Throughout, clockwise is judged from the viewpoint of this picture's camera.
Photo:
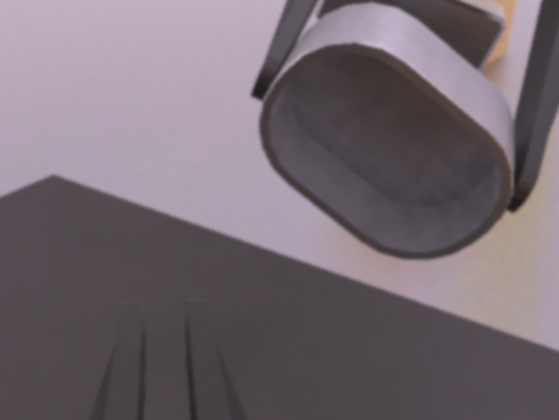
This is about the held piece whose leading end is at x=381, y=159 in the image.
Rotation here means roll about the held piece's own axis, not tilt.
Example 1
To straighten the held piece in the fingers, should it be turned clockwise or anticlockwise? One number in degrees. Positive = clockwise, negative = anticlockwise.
-16
